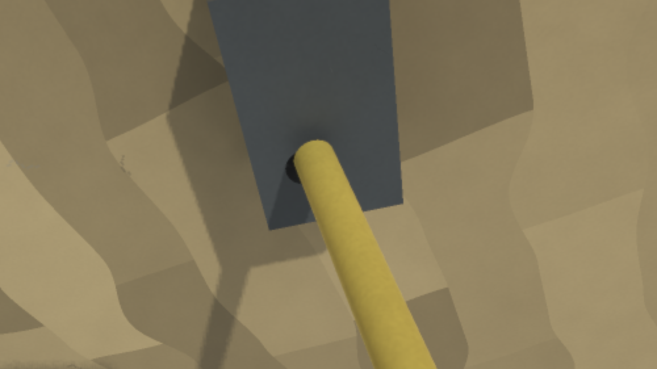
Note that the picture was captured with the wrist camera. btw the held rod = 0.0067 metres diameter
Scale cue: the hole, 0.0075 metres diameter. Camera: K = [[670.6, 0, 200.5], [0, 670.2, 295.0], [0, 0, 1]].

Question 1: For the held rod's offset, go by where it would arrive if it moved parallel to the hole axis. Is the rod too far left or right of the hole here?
right
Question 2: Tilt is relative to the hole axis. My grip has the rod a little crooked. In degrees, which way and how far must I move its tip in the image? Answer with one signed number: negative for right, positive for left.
-8°
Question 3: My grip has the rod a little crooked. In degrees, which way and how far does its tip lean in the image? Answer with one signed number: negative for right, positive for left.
8°
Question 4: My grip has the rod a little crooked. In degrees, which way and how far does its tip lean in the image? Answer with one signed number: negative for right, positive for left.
8°
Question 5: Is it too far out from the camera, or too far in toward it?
Too far in toward the camera, 3.4 mm.
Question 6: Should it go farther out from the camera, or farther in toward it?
Farther out from the camera, 3.4 mm.
